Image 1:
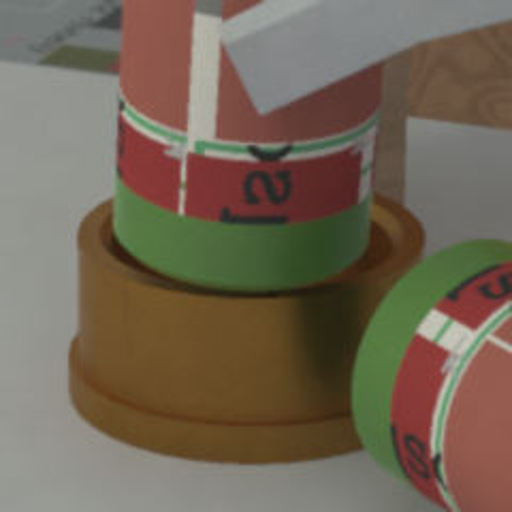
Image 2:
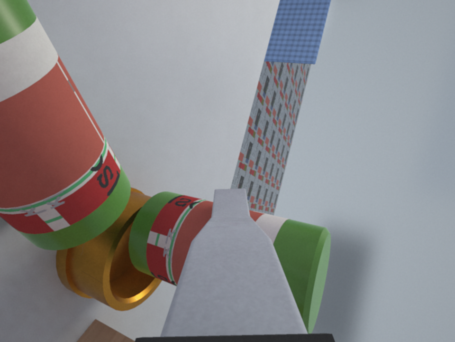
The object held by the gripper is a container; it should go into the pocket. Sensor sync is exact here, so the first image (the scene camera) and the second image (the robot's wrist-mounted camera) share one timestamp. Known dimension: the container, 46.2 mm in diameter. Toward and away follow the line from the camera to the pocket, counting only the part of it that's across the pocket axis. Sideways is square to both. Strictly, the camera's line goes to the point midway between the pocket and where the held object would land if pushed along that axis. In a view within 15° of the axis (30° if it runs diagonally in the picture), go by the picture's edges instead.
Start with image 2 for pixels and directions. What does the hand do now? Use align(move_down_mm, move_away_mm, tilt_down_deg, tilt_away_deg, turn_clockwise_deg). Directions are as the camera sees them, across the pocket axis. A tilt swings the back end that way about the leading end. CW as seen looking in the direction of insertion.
align(13.9, 7.7, 1, 5, 0)
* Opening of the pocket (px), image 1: (251, 233)
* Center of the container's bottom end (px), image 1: (240, 239)
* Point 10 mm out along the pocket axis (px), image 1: (251, 182)
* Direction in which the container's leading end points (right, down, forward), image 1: [-0.05, 0.86, 0.51]
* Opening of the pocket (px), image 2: (147, 253)
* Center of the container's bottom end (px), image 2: (157, 230)
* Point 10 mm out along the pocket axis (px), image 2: (161, 259)
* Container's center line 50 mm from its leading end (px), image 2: (235, 255)
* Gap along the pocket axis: 4.8 mm
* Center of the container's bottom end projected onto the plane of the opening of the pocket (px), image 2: (150, 228)
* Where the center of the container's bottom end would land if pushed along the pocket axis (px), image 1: (240, 264)
